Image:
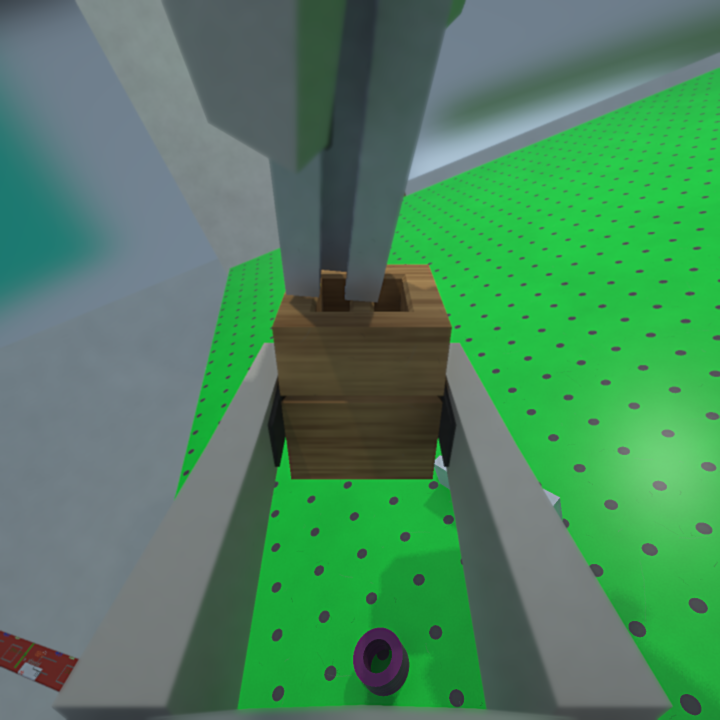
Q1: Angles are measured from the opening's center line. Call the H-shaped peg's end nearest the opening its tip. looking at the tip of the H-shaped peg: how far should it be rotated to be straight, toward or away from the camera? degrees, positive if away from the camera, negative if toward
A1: -35°
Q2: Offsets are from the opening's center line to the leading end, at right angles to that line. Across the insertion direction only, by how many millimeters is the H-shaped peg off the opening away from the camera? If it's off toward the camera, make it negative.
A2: +1.8 mm
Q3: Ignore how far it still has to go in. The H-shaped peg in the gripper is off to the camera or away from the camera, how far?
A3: Away from the camera, 1.8 mm.
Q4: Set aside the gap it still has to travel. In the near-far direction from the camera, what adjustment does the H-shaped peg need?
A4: Move it nearer the camera.
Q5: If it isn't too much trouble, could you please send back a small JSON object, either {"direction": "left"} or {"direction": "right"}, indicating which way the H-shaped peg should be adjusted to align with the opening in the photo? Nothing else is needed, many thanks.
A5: {"direction": "right"}
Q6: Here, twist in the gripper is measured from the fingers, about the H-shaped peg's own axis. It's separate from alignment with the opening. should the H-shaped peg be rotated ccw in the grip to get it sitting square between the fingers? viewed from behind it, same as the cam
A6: no
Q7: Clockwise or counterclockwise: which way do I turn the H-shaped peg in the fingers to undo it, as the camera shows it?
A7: clockwise
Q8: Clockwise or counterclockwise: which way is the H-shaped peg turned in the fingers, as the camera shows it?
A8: counterclockwise
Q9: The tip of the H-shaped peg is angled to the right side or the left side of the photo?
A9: It is angled to the left side.
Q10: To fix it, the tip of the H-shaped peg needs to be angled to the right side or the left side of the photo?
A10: It needs to be angled to the right side.
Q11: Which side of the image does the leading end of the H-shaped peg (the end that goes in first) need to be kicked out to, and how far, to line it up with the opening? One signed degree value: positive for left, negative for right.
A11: -4°
